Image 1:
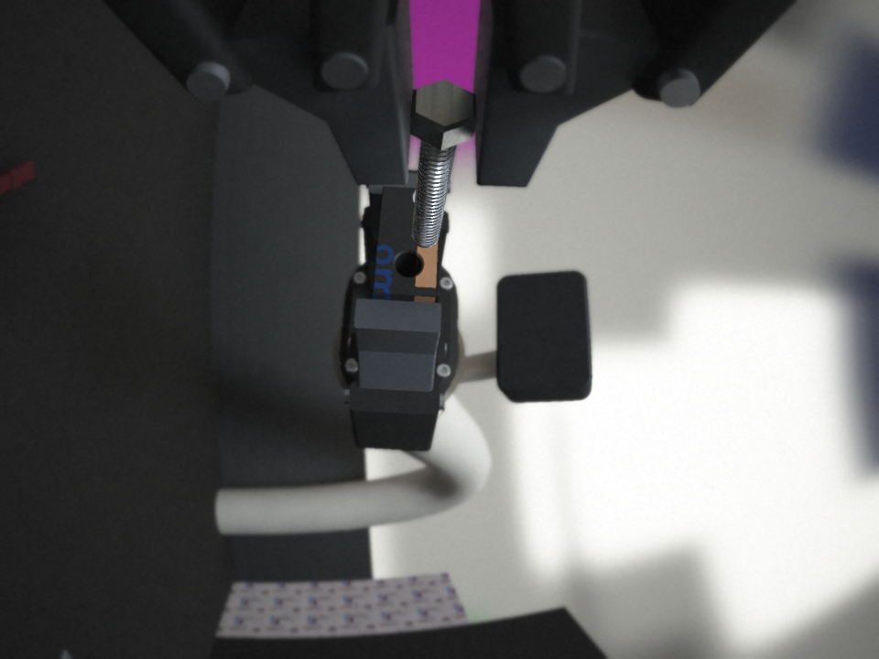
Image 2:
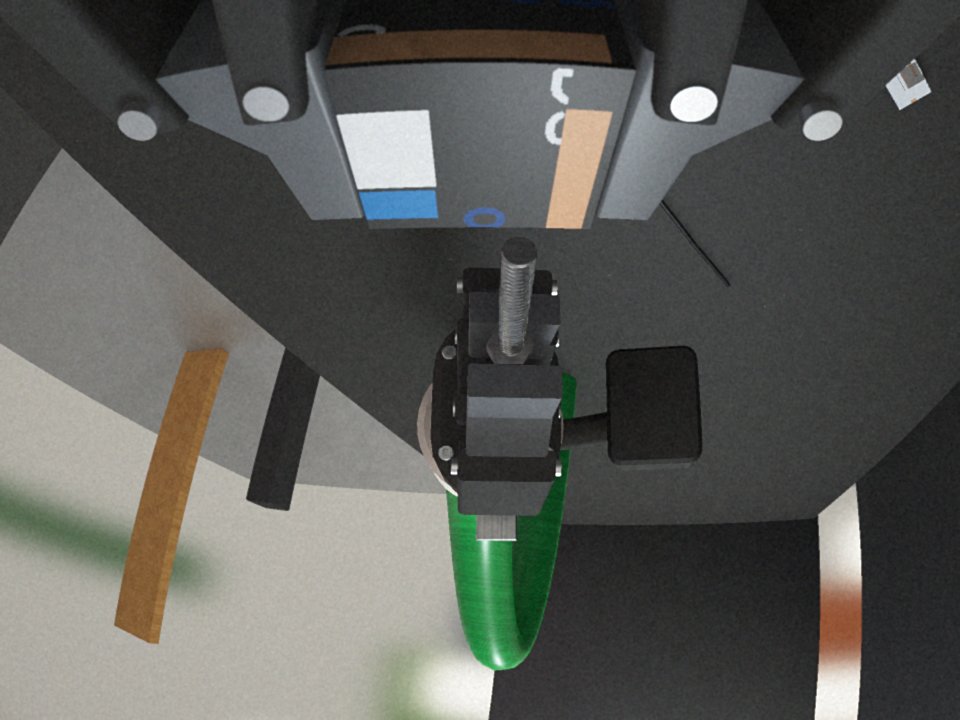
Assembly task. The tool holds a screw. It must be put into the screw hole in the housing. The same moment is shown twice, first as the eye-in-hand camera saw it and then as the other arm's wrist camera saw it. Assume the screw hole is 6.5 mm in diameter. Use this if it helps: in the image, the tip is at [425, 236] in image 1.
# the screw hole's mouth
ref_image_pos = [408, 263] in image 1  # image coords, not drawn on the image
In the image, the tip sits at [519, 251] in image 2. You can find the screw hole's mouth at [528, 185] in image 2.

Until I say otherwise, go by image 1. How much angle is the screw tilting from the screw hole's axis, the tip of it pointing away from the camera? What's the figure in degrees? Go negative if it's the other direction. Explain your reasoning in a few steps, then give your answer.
If it were straight, the screw would be seen about 29° from end-on
It's seen about 28° from end-on
Its back end leans 29 - 28 = 1° towards the camera, so its tip points away from the camera
So: 1

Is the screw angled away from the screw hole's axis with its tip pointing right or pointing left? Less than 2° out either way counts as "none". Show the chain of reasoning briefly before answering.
Tip at [425, 236]
30 mm back along its center line: [437, 153]
If it were straight, that would be at [435, 151]
The difference has a component of 1.3 px right
At about 6.1 px/mm, that's 1.3 / 6.1 = 0.2 mm
Its back end leans asin(0.2 / 30) = 0° that way
So: none

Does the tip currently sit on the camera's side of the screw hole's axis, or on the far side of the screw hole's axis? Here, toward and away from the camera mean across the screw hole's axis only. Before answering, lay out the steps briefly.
Image 1: tip at [425, 236], screw hole at [408, 263]
Image 2: tip at [519, 251], screw hole at [528, 185]
Let g be the gap along the axis, d the offset away from image 1's camera, and s the offset to the right in image 1
s ≈ 3.2 mm
In image 1 it looks 6.1 mm out along the axis: 0.43 g + 0.9 d - 0.03 s = 6.1
In image 2 it looks 10.7 mm out along the axis: 0.64 g + 0.13 d + 0.76 s = 10.7
Solving: g = 12.8 mm, d = 0.8 mm
So: Far side

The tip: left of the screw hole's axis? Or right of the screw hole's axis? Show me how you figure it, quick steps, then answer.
Tip at [425, 236], screw hole at [408, 263]
Gap along the axis ≈ 12.8 mm
Pushed straight in, it lands at [422, 261]
Its miss has a component of 13.4 px right
Scale that way ≈ 4.17 px/mm
Offset = 13.4 / 4.17 = 3.2 mm
So: Right
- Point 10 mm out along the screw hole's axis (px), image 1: [409, 244]
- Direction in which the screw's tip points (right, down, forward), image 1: [-0.09, 0.29, 0.95]
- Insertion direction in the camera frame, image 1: [-0.08, 0.30, 0.95]
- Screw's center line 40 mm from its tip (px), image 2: [510, 347]
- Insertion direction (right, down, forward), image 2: [0.00, -0.36, -0.93]
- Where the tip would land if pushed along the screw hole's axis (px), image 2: [524, 202]

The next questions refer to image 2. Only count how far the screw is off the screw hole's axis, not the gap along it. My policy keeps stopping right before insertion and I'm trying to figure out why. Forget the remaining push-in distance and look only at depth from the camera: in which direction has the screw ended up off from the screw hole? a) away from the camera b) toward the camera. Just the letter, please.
b
